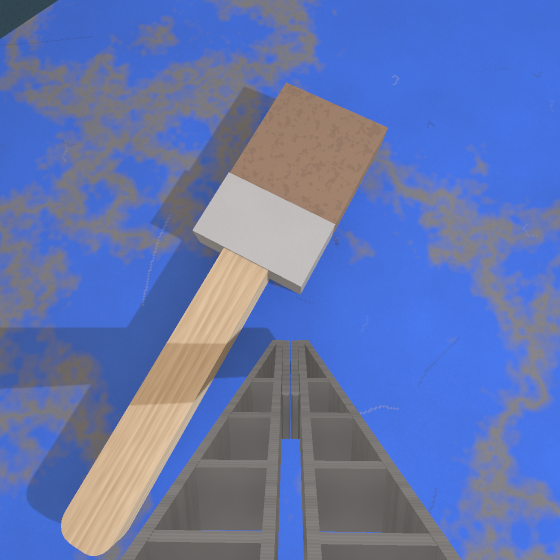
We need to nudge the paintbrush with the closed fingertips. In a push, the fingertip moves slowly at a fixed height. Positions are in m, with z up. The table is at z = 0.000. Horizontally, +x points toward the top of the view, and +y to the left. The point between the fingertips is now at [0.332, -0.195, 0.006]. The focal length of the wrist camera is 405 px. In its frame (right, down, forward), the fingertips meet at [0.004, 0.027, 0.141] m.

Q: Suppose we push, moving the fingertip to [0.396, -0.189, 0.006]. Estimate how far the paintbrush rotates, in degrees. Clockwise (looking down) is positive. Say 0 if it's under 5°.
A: -20

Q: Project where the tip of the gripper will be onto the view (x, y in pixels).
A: [273, 190]

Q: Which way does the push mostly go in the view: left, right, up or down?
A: up

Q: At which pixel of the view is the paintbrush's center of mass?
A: [248, 262]

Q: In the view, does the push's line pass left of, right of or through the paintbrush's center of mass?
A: Right of it
